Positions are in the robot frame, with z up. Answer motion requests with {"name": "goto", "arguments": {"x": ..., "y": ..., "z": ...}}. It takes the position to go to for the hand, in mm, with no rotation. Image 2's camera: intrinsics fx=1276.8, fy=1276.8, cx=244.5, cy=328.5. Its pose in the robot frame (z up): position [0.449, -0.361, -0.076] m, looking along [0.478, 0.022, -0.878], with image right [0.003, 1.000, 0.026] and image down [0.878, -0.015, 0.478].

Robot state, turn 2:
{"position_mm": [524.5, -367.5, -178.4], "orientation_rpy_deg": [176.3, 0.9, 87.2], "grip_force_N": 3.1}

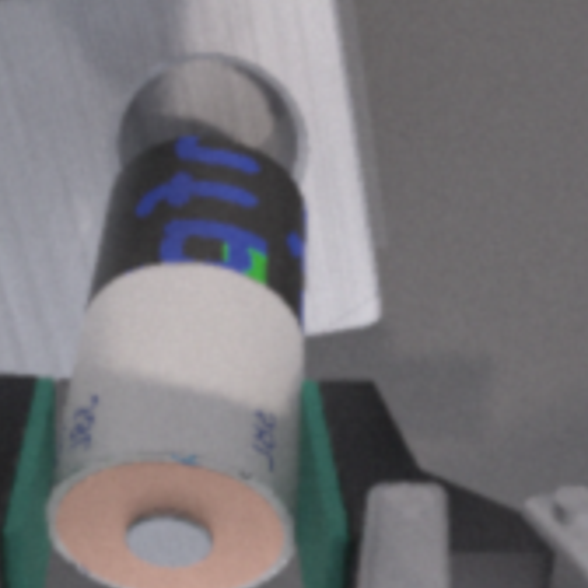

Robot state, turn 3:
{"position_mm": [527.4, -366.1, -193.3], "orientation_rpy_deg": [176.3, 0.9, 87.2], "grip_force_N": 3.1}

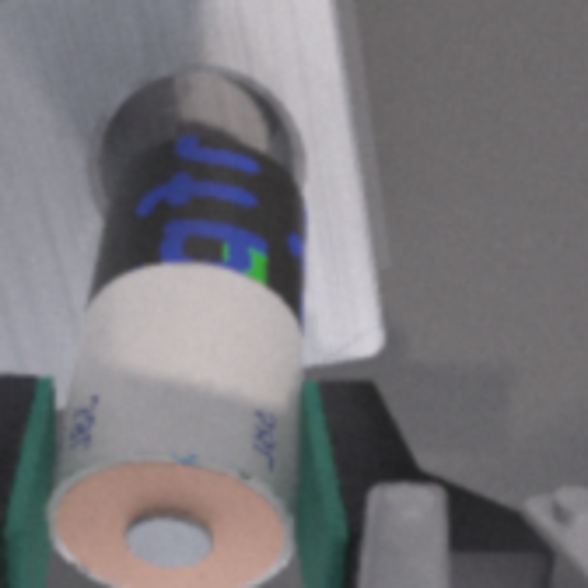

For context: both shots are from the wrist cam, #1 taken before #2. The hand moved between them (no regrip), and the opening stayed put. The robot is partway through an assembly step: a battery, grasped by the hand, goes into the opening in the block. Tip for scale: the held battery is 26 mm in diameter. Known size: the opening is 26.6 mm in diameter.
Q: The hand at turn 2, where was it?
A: [524.5, -367.5, -178.4]

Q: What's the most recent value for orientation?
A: [176.3, 0.9, 87.2]

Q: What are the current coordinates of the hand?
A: [527.4, -366.1, -193.3]
